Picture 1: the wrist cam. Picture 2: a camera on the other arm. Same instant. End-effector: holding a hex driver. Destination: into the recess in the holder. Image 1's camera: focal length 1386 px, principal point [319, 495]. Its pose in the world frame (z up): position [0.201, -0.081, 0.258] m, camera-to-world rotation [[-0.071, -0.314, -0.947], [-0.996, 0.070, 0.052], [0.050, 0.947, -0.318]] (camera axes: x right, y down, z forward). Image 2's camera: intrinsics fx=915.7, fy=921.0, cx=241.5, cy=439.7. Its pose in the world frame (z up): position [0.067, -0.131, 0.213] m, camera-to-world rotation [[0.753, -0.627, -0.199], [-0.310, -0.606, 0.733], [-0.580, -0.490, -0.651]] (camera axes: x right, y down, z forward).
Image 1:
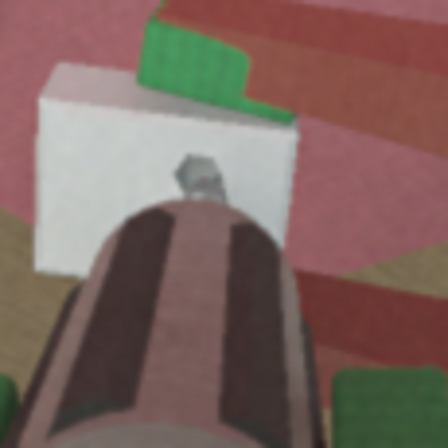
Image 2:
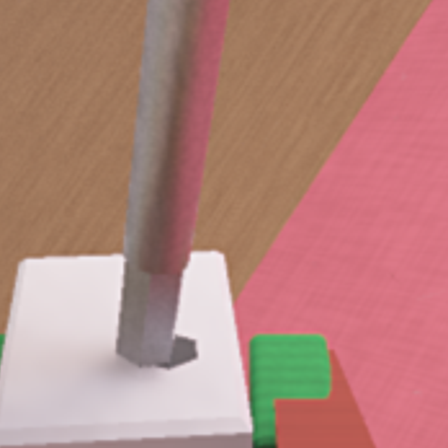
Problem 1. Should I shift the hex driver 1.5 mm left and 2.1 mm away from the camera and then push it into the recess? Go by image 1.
No. That move goes the wrong way. Swing the hex driver's tail end 9 deg away from the camera, pivoting on its tip. Twist it 10 deg counterclockwise, as seen from its tail end. Move the hex driver 1.5 mm left and 2.1 mm toward the camera. Then guide it straight in.
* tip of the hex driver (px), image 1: [206, 198]
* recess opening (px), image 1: [198, 177]
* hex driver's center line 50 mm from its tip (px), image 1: [190, 317]
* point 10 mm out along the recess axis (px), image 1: [192, 207]
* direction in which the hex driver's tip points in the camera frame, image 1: [-0.04, -0.41, 0.91]
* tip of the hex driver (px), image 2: [144, 351]
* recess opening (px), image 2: [168, 350]
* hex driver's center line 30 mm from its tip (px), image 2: [187, 13]
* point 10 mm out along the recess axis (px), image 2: [163, 255]
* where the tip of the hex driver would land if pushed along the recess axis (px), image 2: [144, 359]
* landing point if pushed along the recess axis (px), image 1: [207, 195]
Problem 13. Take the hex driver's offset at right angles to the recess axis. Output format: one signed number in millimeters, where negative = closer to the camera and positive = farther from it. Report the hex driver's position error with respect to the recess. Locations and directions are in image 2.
-1.3
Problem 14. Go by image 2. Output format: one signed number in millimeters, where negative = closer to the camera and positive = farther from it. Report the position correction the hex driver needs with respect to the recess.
1.3
